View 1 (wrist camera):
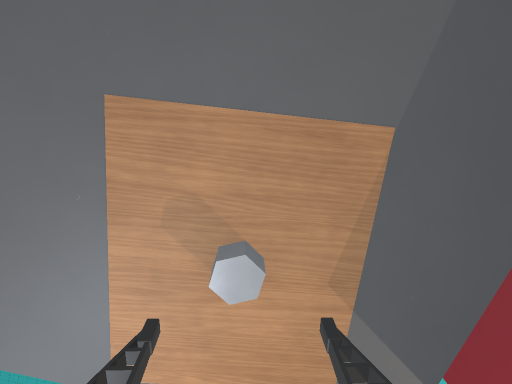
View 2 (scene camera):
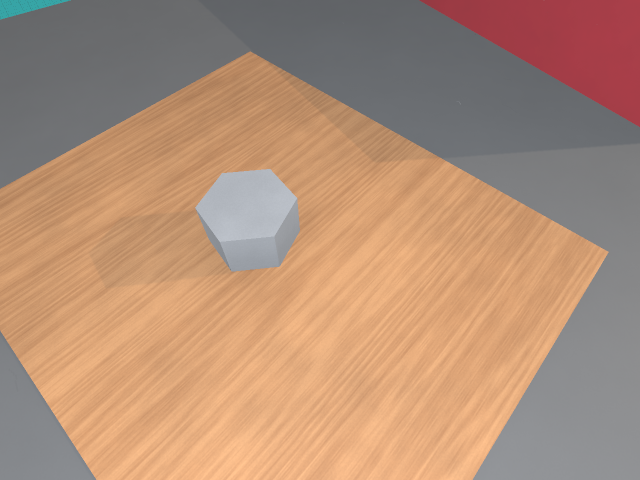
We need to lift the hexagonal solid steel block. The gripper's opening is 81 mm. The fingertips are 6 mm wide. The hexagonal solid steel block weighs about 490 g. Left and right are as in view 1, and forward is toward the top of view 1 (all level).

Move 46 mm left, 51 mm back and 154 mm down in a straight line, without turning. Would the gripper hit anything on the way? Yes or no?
Yes
